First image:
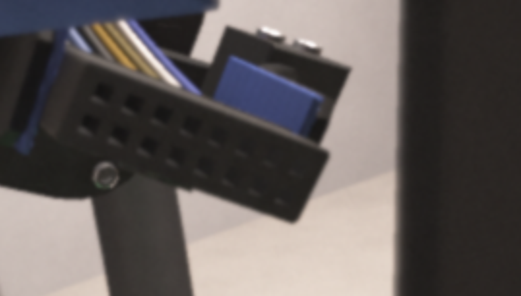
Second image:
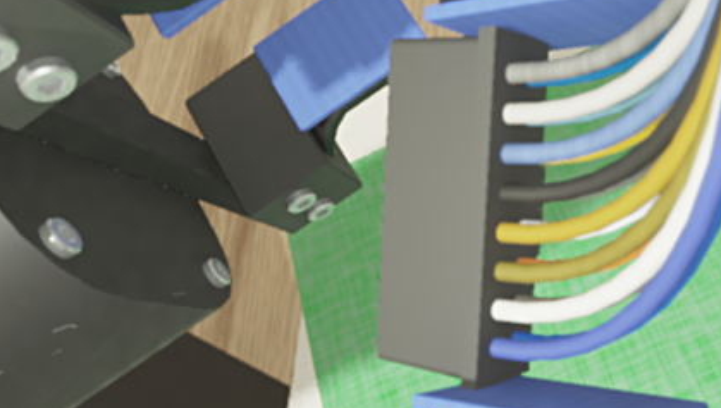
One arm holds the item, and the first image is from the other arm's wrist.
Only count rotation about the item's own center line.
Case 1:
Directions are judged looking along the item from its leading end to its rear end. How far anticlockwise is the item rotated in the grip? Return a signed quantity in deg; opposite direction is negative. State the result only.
-5
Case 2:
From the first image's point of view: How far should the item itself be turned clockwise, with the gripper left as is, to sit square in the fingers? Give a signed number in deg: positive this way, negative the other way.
-5
